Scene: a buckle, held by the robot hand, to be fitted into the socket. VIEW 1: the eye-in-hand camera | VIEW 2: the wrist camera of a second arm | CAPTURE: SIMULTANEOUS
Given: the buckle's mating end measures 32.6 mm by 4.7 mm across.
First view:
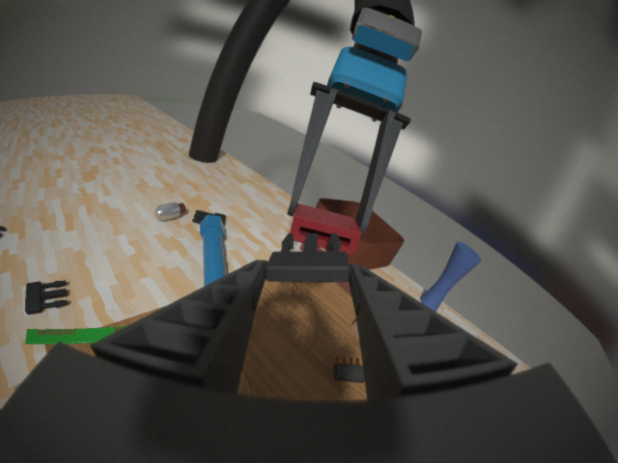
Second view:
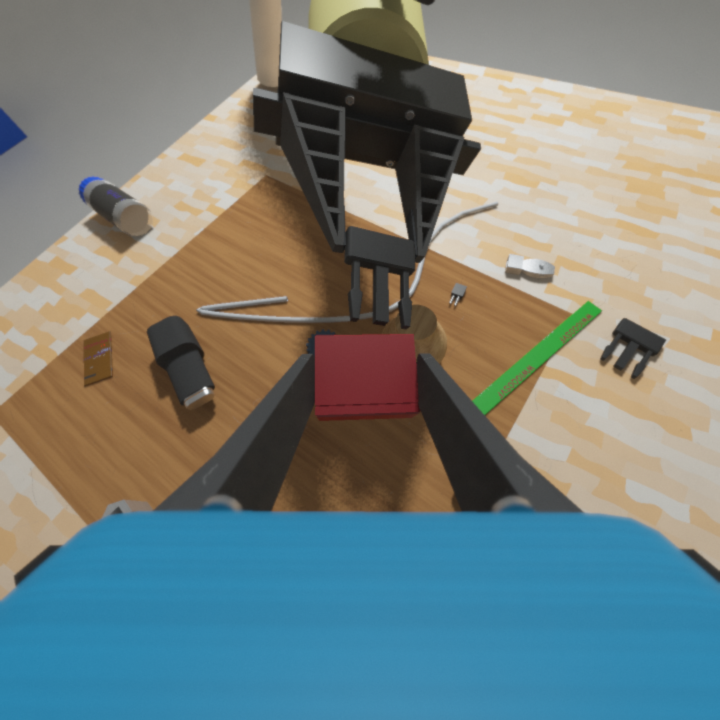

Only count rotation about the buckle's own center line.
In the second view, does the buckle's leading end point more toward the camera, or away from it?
Toward
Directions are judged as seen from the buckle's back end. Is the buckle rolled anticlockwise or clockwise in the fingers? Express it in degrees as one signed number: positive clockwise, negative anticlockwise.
-4
